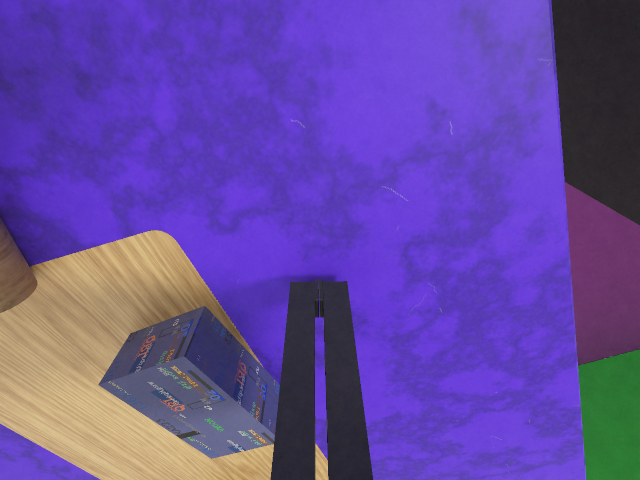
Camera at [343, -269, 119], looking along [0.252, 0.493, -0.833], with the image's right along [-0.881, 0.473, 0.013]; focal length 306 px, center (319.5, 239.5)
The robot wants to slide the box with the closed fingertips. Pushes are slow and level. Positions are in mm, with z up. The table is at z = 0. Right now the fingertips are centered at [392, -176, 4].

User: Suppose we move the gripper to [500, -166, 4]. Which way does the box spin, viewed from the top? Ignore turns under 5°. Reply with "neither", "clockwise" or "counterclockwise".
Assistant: counterclockwise

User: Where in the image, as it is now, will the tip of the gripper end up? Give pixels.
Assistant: [169, 364]

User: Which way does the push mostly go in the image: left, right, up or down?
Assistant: left

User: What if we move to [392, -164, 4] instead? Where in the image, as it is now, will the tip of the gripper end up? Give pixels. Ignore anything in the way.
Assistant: [330, 303]

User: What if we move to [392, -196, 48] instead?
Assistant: [293, 337]

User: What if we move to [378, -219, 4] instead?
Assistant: [300, 208]

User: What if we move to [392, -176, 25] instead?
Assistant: [319, 320]
